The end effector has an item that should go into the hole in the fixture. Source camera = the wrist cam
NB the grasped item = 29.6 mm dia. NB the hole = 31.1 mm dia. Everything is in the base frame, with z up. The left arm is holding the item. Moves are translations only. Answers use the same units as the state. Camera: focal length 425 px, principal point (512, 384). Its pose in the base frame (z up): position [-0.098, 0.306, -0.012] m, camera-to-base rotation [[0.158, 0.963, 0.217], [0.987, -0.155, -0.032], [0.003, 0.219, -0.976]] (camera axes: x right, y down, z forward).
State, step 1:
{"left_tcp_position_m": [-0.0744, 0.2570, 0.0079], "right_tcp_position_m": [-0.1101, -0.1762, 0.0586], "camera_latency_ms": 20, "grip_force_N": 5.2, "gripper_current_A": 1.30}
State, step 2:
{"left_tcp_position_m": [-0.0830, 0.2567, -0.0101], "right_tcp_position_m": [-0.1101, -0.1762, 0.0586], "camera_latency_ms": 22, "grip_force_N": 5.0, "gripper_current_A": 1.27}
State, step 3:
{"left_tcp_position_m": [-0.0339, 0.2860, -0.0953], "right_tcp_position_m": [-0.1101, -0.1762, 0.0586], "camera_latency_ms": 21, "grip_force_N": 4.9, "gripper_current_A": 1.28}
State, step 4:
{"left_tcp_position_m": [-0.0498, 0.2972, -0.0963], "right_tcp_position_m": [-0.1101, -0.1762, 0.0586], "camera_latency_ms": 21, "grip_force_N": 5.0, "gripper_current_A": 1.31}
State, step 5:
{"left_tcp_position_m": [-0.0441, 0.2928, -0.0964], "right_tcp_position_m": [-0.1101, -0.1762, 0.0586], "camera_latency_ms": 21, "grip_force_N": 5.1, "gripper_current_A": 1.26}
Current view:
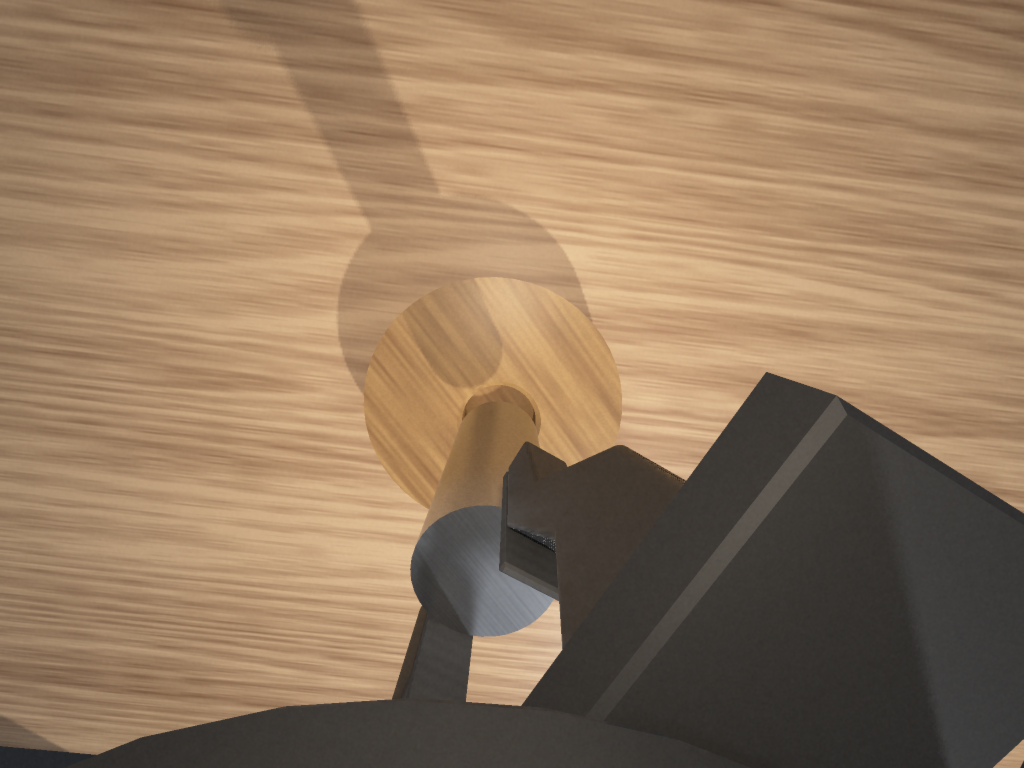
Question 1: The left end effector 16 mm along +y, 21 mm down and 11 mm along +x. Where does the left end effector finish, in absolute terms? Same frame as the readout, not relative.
[-0.0331, 0.3088, -0.1174]
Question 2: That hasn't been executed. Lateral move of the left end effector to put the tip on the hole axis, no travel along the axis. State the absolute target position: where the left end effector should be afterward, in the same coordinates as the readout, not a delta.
[-0.0441, 0.2926, -0.0964]
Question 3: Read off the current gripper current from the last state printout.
1.26 A
